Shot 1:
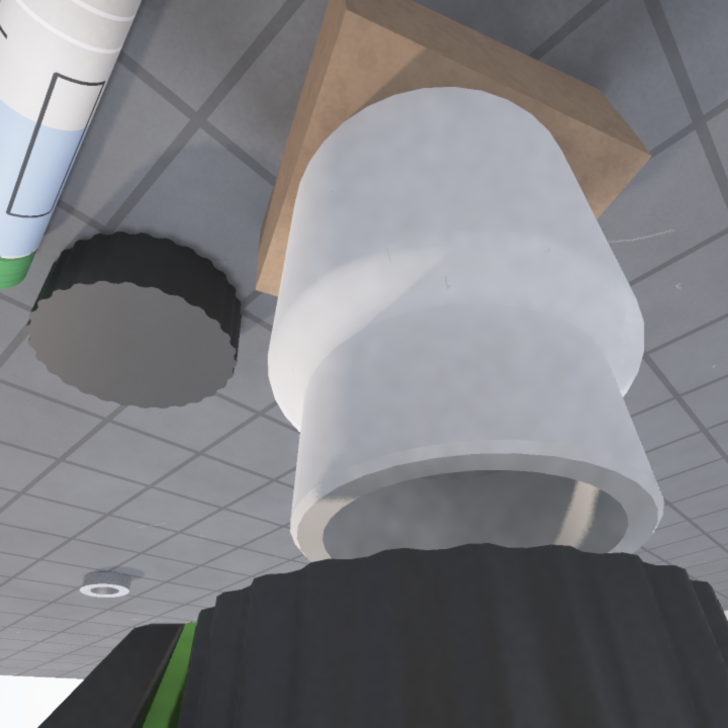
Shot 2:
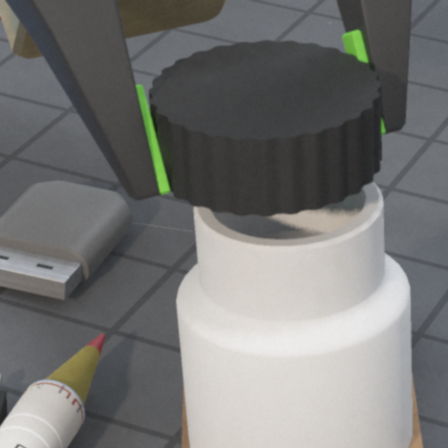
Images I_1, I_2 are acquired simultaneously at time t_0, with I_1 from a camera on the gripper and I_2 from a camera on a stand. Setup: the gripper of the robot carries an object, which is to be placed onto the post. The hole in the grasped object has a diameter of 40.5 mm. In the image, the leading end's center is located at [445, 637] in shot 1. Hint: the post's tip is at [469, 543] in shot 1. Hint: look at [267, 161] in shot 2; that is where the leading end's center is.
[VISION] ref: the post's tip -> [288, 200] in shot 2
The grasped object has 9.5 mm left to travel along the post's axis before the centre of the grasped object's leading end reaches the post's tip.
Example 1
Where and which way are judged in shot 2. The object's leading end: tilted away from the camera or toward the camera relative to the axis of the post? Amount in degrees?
0°

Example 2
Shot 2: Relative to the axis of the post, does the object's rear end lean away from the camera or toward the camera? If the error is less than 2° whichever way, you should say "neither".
neither

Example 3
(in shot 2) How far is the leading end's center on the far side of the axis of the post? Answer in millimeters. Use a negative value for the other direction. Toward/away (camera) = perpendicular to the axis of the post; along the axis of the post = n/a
-0.6

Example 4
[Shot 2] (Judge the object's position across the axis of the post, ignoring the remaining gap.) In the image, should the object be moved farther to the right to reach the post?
Yes

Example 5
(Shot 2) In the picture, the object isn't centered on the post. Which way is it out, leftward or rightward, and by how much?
Leftward, 3.6 mm
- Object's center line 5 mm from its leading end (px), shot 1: [452, 700]
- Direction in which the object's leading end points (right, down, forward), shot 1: [-0.01, -0.76, 0.66]
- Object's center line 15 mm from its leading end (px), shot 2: [265, 93]
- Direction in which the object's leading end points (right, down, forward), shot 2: [0.03, 0.84, 0.53]
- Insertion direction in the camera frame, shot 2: [0.05, 0.84, 0.54]
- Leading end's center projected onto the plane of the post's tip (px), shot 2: [270, 202]
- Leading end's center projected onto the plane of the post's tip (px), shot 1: [437, 539]

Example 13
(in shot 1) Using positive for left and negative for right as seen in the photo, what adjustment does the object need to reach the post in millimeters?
-3.4 mm

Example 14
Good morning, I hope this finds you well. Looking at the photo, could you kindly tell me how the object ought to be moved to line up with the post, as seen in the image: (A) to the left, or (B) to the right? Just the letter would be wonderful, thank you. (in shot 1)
B
